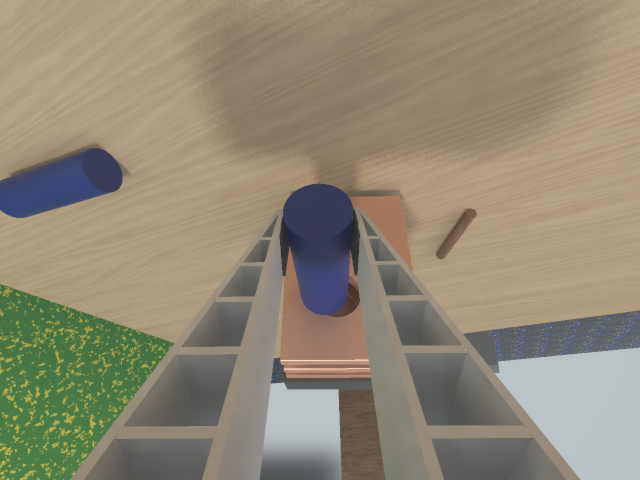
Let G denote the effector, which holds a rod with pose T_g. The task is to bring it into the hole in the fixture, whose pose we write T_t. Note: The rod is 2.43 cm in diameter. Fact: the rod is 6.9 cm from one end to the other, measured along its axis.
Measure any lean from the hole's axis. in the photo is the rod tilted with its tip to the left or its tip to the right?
right
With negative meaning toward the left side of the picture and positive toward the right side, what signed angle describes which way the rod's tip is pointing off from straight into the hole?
+2°
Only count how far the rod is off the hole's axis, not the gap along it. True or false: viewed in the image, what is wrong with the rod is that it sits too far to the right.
False
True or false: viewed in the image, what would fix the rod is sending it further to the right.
True
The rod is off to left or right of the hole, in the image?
Left
